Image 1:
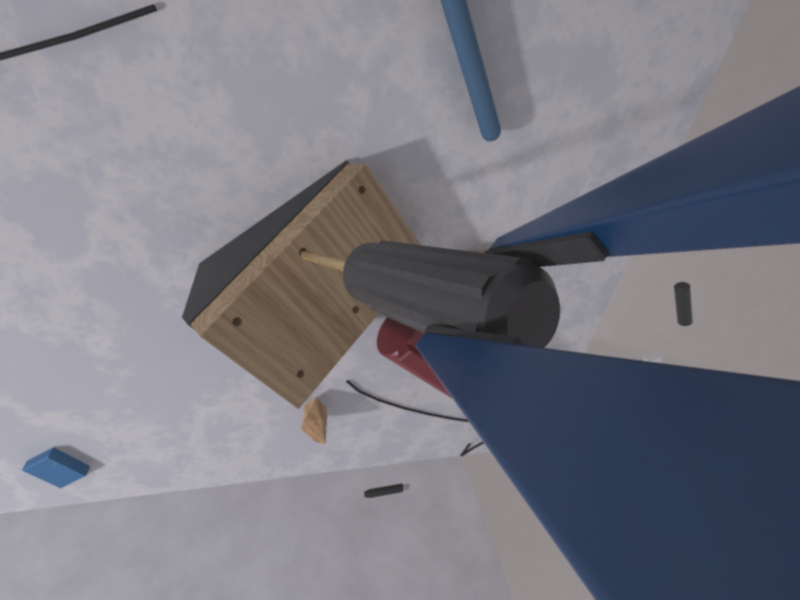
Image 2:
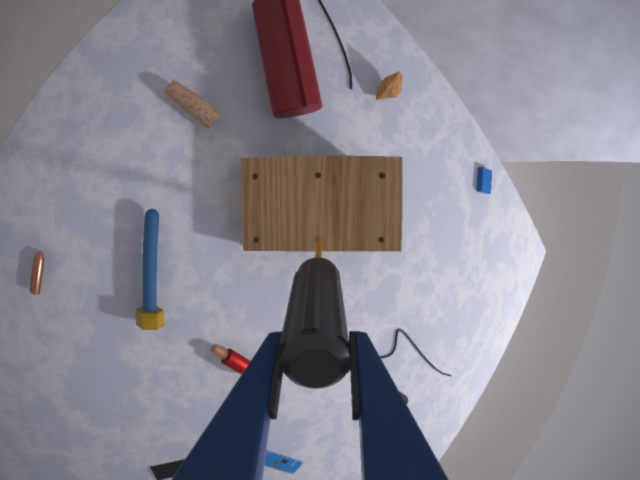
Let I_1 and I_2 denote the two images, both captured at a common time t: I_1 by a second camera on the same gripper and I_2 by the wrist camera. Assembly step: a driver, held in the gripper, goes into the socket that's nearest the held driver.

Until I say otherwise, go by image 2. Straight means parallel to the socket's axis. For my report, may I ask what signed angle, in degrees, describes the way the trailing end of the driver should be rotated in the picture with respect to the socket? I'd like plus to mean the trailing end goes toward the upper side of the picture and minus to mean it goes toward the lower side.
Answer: +7°
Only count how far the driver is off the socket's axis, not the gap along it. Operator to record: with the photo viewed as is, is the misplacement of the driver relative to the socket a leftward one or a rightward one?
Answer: Rightward
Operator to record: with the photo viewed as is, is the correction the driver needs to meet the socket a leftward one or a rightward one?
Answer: Leftward
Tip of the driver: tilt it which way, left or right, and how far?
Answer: 2° to the right
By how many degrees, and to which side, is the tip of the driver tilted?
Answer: 2° to the left
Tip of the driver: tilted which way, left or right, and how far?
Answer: 2° to the left
